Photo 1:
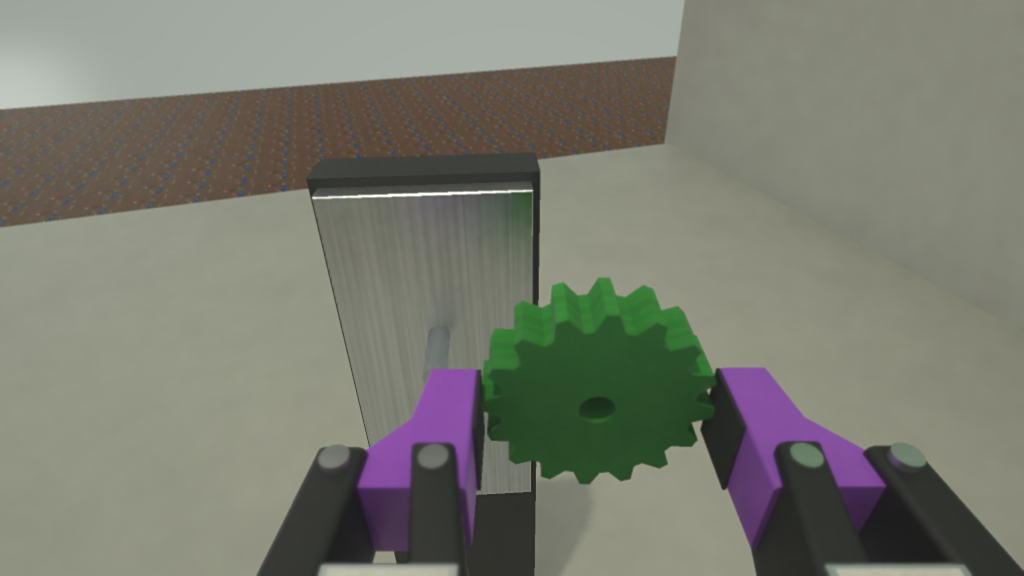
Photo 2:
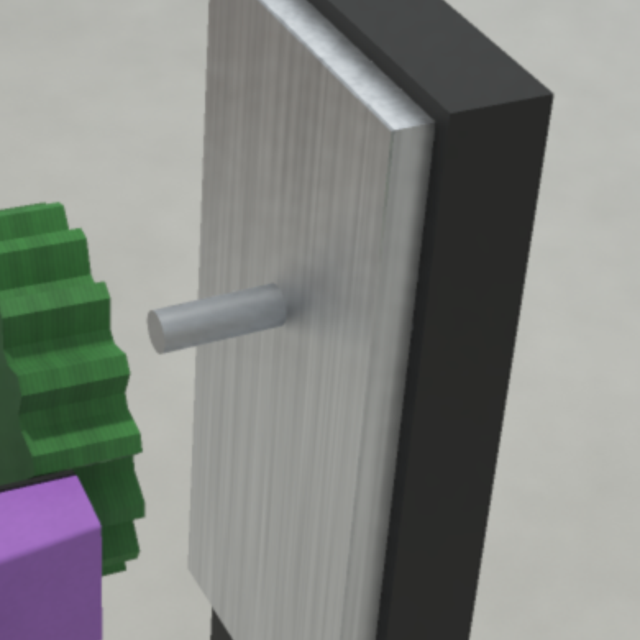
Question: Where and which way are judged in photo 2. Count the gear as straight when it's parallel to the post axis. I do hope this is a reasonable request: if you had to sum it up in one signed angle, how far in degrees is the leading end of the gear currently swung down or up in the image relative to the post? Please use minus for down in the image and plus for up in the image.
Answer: -2°
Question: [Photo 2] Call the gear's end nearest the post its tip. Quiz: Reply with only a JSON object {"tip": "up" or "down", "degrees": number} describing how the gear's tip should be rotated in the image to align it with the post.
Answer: {"tip": "up", "degrees": 2}
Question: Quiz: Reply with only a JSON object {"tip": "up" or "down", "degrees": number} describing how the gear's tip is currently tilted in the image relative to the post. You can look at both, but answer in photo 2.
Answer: {"tip": "down", "degrees": 2}
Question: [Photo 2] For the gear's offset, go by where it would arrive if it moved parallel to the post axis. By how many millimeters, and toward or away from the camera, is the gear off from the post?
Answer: 43 mm toward the camera.
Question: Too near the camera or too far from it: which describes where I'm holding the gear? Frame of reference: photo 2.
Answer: Too near the camera.
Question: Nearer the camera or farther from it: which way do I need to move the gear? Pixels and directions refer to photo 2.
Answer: Farther from it.
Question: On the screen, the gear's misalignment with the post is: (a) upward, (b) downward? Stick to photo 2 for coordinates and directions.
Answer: (b) downward
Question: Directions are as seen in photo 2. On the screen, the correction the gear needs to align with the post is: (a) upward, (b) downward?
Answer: (a) upward
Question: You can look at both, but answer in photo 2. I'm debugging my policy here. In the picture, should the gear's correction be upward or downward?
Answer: Upward
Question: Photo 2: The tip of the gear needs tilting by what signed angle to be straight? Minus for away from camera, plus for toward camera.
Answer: -3°
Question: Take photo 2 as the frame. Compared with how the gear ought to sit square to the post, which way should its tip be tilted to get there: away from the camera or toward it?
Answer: Away from the camera
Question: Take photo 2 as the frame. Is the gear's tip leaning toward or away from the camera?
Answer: It's leaning toward the camera.
